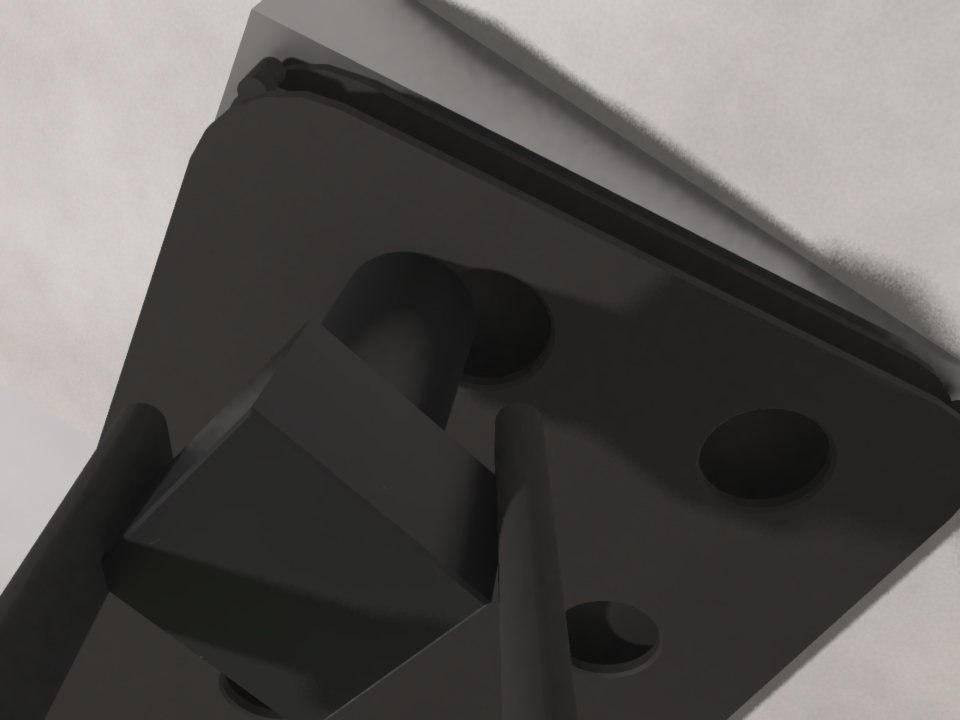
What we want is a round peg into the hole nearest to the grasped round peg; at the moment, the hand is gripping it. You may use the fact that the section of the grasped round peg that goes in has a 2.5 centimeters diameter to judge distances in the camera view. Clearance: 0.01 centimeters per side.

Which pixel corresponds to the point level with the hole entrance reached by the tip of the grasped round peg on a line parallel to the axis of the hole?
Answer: (409, 311)
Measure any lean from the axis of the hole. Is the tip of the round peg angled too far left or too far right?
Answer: Too far right
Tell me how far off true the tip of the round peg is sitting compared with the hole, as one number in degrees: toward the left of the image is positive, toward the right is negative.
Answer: -4°
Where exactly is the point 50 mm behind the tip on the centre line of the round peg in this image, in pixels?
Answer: (334, 475)
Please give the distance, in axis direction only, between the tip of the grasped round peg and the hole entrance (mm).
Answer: 1.5 mm
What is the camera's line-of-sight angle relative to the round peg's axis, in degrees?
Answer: 28 degrees
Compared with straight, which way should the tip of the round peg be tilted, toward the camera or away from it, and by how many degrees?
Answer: Toward the camera, 5°
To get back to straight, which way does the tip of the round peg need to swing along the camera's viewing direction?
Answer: Toward the camera
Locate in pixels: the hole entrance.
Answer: (482, 331)
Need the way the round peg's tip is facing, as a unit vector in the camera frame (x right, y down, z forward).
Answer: [0.13, -0.47, 0.87]
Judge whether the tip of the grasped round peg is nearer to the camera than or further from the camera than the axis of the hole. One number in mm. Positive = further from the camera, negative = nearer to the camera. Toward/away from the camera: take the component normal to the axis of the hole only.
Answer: -0.6
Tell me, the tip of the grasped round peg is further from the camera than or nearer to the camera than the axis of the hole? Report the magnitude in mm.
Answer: Nearer, 0.6 mm
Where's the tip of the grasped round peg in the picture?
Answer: (408, 315)
